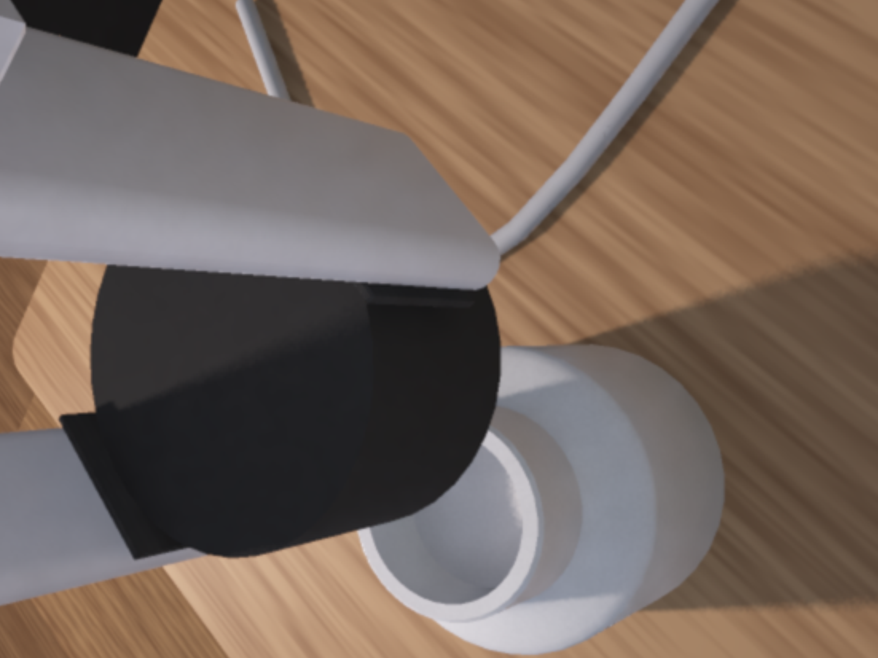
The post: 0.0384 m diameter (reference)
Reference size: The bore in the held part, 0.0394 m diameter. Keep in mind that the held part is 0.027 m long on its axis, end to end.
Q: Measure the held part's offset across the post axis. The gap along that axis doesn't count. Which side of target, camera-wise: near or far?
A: Near.
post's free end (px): (440, 517)
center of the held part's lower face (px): (352, 361)
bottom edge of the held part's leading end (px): (379, 523)
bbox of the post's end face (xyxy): [356, 414, 537, 618]
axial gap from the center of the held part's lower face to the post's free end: 43.5 mm
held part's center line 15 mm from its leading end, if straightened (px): (279, 363)
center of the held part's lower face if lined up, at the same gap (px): (283, 559)
